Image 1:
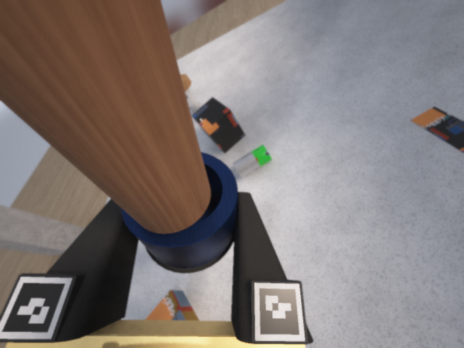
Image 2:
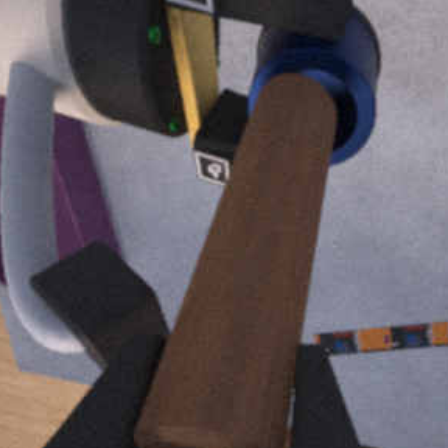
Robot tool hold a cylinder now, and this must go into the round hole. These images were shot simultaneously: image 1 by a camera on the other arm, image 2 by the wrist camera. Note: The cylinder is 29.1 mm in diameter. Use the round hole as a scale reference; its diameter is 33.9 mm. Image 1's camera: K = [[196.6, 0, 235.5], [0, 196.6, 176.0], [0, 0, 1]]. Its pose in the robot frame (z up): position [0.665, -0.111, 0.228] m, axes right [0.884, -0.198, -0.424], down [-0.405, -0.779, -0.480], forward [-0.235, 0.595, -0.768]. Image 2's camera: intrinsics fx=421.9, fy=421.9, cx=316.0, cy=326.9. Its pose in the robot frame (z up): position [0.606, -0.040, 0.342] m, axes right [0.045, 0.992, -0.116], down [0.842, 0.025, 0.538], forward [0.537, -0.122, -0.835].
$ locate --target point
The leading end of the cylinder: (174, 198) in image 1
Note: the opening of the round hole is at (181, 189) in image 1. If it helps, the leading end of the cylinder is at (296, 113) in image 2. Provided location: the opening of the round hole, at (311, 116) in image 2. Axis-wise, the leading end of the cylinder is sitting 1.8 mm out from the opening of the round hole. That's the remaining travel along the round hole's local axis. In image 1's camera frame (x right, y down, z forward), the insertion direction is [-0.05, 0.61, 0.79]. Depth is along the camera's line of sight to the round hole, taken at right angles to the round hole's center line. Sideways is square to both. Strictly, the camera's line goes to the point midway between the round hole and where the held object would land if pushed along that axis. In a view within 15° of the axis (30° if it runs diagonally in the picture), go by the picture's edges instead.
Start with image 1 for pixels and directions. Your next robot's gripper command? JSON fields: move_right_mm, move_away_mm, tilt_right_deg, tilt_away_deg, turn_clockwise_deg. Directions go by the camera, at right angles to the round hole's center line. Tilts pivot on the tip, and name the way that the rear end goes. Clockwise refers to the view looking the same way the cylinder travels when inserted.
{"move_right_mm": 3.8, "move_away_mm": 4.2, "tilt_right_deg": 5, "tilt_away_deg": 0, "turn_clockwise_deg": 0}

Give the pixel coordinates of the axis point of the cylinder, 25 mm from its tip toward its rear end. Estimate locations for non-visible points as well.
(148, 156)

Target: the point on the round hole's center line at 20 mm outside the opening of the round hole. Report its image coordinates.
(171, 156)

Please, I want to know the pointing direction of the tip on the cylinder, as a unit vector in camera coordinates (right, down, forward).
[0.03, 0.58, 0.81]

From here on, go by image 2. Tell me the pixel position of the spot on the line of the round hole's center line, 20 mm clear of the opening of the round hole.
(306, 153)

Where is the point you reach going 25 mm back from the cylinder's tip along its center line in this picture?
(285, 155)

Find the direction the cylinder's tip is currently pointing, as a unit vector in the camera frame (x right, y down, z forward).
[0.12, -0.83, 0.55]

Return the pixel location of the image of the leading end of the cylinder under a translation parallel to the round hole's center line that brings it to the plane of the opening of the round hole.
(297, 110)

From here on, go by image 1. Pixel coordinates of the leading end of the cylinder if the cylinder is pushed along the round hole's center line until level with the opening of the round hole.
(175, 201)
